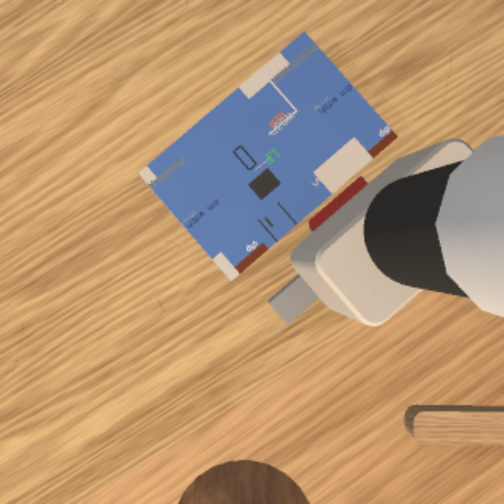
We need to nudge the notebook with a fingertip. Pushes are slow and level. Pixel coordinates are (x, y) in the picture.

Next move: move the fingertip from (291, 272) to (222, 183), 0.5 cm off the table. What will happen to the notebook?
It slides, and turns clockwise by about 30° (seen from above).
